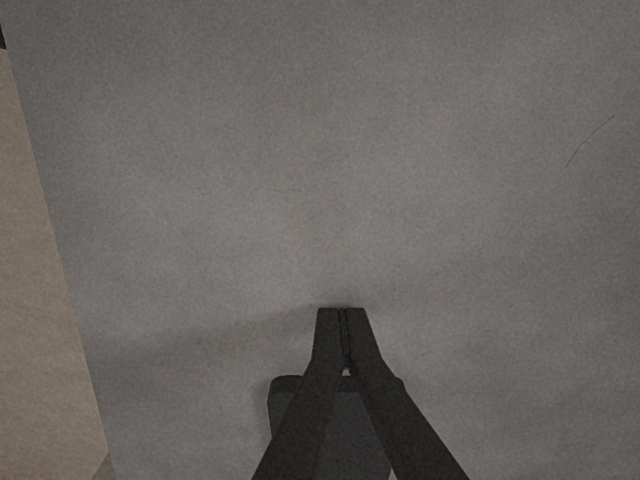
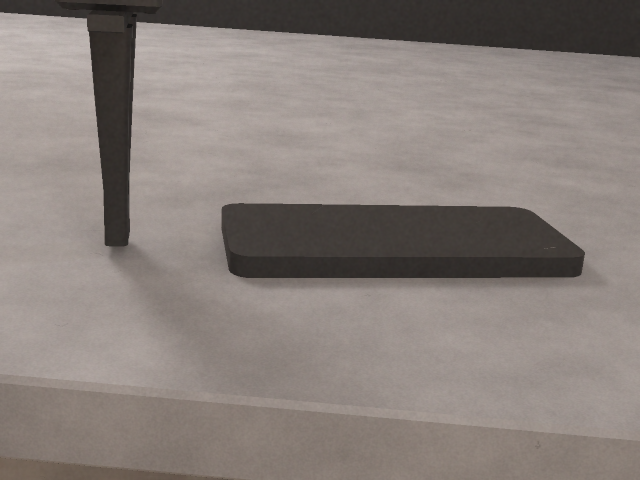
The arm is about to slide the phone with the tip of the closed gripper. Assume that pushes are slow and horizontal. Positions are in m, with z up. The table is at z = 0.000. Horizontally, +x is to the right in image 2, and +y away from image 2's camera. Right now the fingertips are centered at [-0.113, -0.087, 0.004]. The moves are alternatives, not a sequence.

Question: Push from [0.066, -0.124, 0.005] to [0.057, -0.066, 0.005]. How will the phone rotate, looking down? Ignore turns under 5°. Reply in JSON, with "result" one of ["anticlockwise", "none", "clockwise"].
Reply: {"result": "anticlockwise"}

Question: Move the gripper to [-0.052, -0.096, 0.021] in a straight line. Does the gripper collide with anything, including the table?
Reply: No.

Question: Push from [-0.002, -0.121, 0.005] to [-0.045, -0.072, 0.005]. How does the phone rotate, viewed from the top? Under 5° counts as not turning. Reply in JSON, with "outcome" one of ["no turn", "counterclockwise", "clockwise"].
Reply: {"outcome": "clockwise"}

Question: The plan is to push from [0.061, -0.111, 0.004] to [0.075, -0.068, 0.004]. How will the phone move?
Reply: It slides, and turns counterclockwise by about 20° (seen from above).

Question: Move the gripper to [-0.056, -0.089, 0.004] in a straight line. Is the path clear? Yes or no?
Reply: No

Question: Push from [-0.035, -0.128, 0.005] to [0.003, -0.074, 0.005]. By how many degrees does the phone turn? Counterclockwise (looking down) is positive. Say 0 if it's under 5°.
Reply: -15
